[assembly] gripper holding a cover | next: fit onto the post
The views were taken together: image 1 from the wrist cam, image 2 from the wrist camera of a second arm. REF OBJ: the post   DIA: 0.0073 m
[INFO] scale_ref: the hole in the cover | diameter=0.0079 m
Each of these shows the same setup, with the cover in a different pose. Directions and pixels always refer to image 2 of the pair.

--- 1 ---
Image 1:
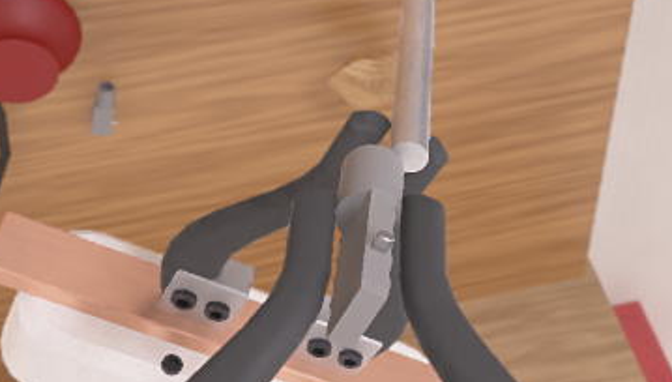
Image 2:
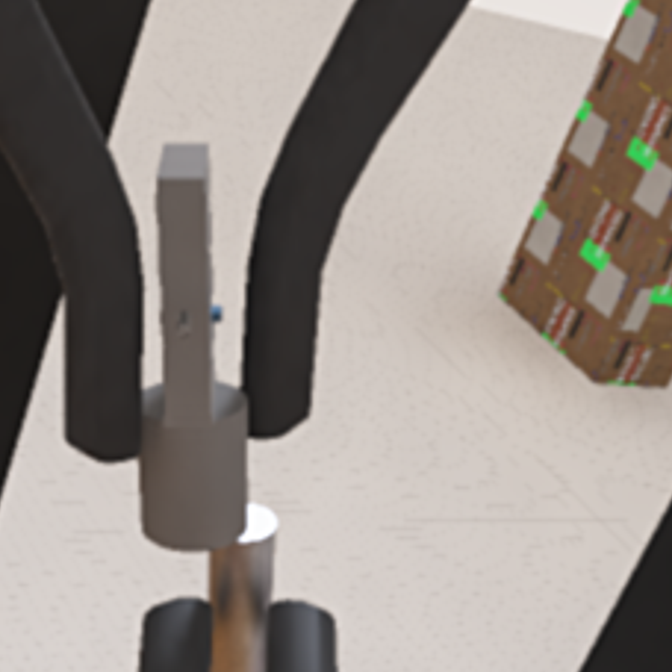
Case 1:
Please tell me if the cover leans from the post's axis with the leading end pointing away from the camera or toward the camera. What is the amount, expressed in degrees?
toward, 5 degrees
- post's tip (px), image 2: [242, 521]
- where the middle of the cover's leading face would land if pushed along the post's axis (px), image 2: [195, 542]

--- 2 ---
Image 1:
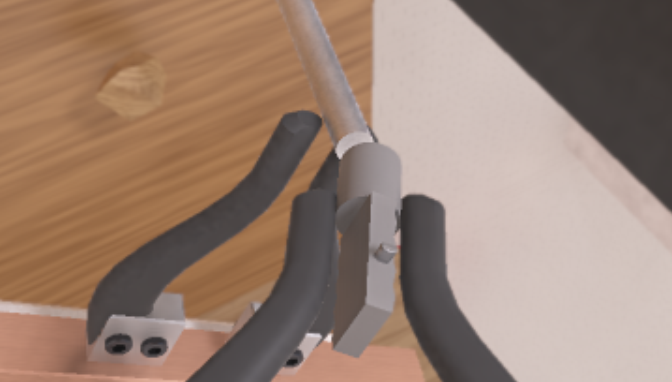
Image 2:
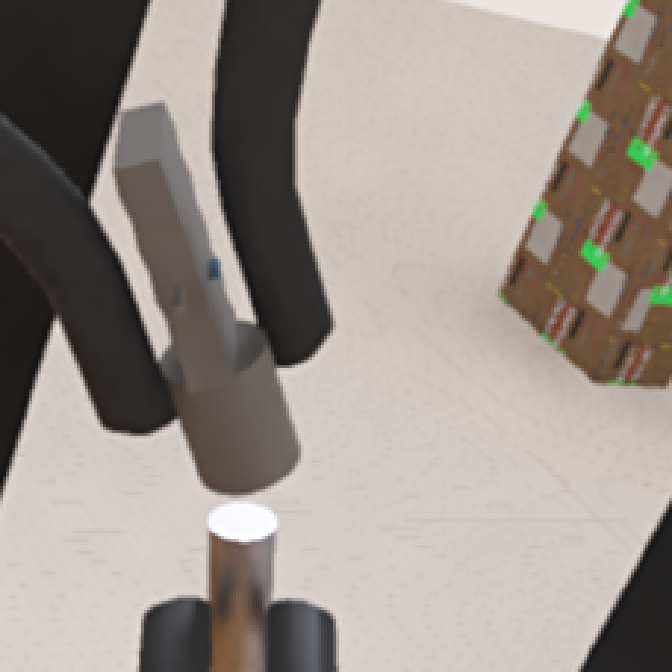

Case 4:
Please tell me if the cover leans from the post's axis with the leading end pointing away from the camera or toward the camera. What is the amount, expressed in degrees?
away, 7 degrees
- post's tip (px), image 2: [242, 521]
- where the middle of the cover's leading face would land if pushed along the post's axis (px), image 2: [249, 515]

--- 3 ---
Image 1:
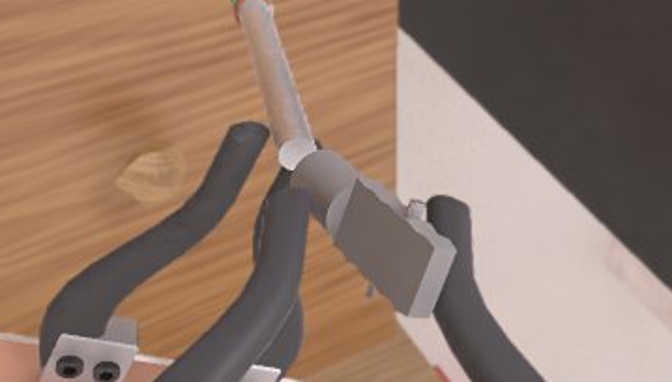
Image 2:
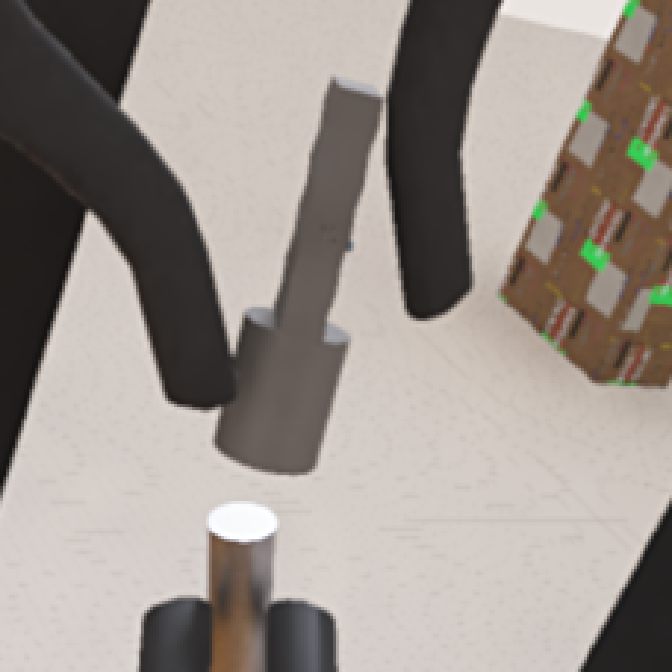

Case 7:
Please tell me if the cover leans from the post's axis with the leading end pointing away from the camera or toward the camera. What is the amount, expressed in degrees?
toward, 13 degrees
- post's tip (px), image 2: [242, 521]
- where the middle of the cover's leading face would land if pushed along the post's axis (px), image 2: [262, 518]
